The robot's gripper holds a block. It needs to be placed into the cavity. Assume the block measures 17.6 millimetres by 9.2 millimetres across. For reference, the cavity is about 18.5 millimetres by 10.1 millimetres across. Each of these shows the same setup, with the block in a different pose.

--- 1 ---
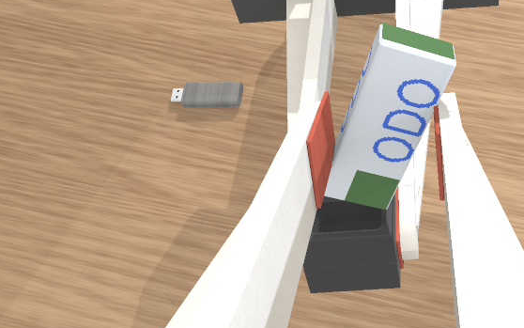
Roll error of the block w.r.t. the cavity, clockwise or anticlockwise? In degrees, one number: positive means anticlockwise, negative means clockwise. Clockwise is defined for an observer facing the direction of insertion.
0
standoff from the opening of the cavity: 8 mm

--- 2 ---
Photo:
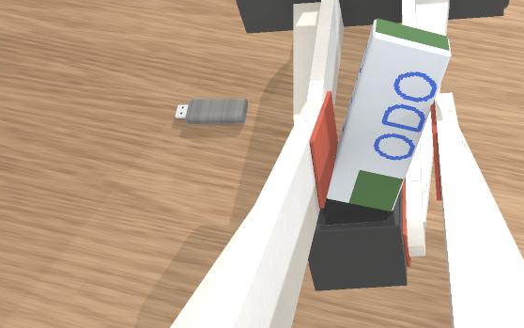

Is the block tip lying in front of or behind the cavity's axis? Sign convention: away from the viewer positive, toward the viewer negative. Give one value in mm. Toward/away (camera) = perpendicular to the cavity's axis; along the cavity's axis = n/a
-1

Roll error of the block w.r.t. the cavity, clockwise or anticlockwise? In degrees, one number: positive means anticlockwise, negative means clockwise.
0
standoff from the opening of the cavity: 5 mm

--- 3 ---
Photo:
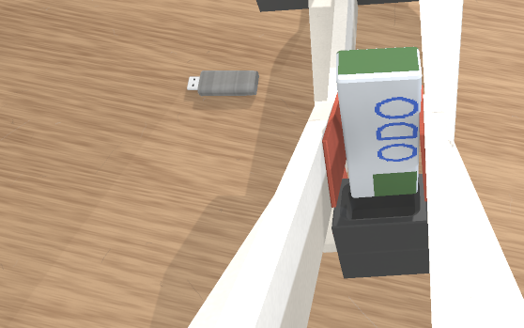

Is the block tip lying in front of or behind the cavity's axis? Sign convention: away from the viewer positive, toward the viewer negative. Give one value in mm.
2

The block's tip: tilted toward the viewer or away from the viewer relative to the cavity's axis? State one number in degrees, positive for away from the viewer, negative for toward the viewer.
11

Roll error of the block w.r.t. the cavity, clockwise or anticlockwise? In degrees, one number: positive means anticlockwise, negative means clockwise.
3
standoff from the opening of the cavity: 4 mm

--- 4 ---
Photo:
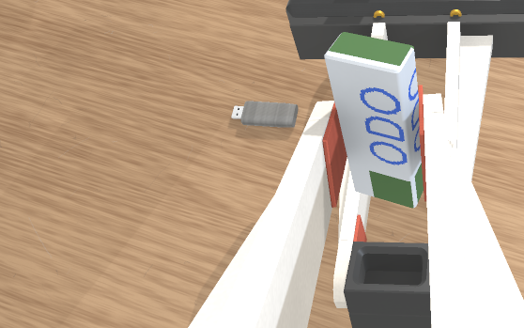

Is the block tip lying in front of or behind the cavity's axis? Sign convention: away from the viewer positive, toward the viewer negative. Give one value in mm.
2

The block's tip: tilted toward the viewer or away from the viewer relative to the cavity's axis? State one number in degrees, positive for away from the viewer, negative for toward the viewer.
5

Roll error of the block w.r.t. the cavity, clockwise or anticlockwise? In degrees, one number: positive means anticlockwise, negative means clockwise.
-17
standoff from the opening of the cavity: 30 mm

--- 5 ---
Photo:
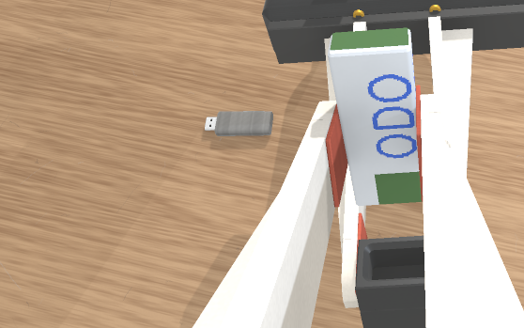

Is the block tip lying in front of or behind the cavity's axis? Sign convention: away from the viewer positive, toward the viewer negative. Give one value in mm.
0

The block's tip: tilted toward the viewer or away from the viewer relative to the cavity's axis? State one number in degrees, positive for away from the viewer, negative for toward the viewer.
0

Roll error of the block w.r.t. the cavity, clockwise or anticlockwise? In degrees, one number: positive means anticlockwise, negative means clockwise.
0
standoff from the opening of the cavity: 30 mm

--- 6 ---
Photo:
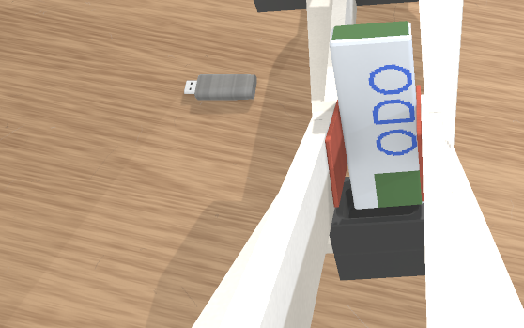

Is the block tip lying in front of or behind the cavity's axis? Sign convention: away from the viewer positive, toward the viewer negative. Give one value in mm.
-2

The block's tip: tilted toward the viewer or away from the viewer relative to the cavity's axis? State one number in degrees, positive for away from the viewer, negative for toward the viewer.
-5

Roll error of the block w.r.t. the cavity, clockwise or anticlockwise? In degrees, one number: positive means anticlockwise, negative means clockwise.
1
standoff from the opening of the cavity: 2 mm

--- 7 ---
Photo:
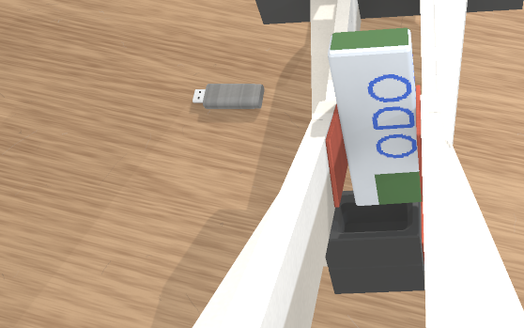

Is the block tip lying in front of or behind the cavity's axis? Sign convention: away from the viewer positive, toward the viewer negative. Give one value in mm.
1

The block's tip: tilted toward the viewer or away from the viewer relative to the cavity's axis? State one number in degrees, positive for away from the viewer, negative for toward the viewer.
1

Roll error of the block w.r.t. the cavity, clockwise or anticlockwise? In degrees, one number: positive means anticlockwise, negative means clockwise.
2
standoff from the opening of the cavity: 5 mm

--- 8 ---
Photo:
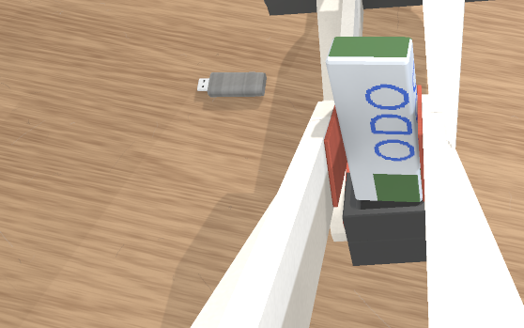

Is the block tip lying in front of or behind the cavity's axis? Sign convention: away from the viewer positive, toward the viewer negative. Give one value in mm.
-9

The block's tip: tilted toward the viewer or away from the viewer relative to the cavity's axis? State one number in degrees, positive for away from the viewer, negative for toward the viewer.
4

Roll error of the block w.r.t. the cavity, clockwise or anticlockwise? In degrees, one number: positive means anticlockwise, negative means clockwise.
-7
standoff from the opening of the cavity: 11 mm
